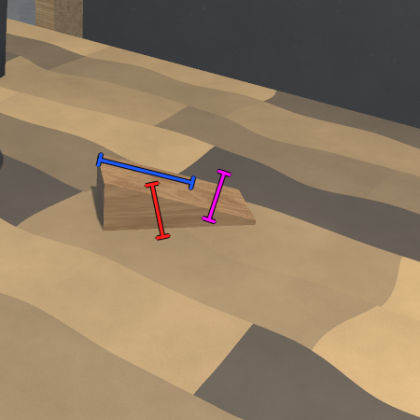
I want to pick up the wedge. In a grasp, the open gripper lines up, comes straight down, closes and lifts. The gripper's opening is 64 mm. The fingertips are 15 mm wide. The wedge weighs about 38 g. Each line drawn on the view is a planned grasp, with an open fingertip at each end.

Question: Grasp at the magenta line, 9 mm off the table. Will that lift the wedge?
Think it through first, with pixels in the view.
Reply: Open fingertips: (208, 219) and (224, 172)
Way in: clear.
The fingers overlap it by 5 mm from their tips.
They meet a corner or a slope.
That's too steep for friction to hold.
Answer: No
